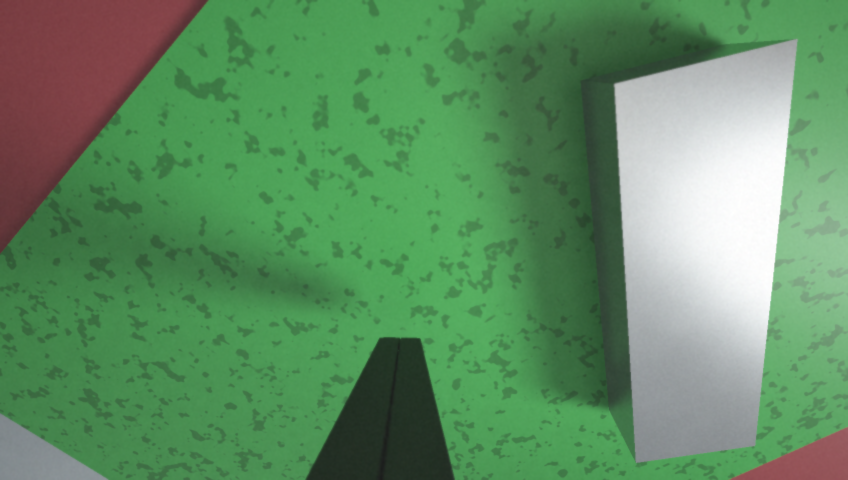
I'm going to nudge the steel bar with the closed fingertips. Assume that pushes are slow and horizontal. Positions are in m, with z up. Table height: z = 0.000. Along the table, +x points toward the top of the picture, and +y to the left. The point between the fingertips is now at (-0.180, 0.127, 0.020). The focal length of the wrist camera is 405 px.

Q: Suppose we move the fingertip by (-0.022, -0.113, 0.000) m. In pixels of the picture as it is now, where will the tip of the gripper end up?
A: (723, 404)

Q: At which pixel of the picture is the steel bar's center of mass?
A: (675, 279)

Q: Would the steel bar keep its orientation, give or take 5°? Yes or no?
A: No
